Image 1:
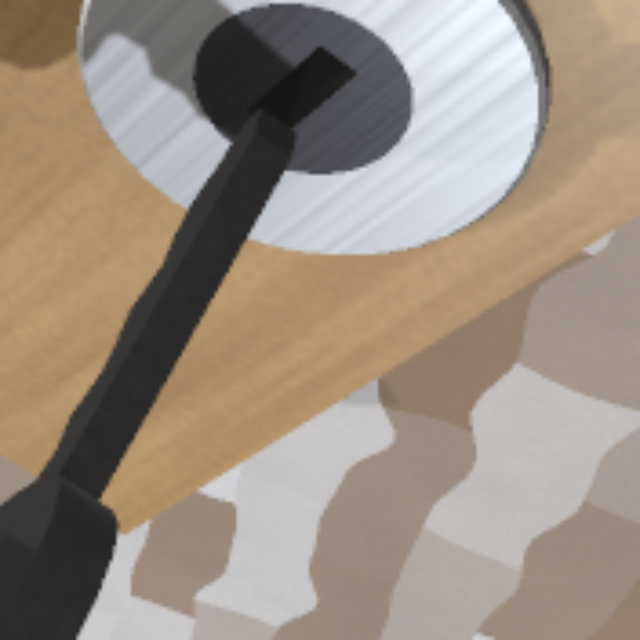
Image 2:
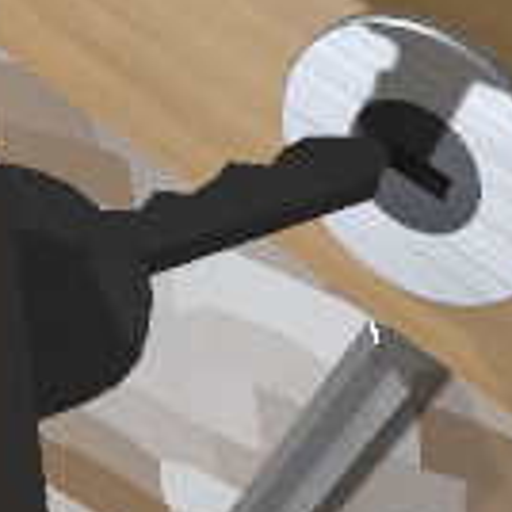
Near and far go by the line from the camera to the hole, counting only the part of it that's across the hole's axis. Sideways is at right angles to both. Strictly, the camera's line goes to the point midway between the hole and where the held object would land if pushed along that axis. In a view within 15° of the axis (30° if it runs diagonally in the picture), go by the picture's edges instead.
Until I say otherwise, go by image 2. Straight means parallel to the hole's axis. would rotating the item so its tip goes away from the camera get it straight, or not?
yes

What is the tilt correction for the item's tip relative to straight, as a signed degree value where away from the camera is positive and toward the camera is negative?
+4°

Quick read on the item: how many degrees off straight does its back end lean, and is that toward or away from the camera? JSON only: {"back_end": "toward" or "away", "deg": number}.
{"back_end": "away", "deg": 4}

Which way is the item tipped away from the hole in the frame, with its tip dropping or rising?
dropping

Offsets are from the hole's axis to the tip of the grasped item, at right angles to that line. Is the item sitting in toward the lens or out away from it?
out

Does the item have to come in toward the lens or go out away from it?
in

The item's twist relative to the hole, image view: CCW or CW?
CCW

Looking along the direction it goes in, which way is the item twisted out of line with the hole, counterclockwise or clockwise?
It's twisted 6° counterclockwise out of line.

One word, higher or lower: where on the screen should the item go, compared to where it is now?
lower

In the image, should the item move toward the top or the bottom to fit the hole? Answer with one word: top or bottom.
bottom

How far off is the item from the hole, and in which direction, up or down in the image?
2.7 mm up
